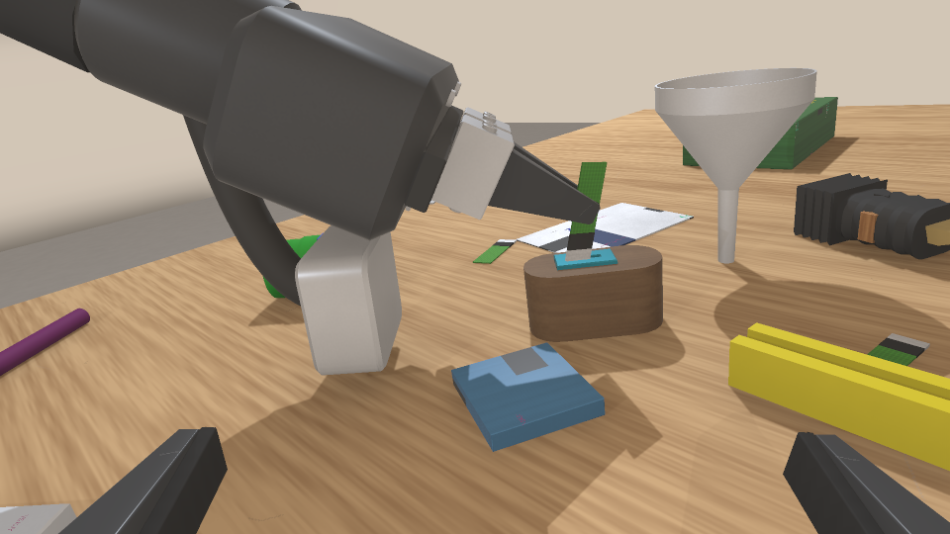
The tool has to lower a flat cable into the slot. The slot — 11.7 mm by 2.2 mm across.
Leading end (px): [577, 259]
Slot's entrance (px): [584, 257]
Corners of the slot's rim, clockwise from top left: [568, 257], [599, 254], [600, 256], [569, 259]
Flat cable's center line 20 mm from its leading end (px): [587, 204]
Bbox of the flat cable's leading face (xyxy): [564, 258, 590, 261]
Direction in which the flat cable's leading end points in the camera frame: [-0.10, 0.93, 0.35]
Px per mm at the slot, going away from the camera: 1.0
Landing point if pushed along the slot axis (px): [578, 270]

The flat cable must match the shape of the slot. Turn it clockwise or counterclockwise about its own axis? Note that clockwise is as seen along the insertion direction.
Clockwise

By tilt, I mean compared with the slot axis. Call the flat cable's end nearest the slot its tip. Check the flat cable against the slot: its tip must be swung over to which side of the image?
Right

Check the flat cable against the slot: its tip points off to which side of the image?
Left

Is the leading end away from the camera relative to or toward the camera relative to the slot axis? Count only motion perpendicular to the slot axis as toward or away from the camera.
Toward

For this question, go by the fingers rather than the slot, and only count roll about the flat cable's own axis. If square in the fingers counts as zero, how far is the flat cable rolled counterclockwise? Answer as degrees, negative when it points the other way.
30
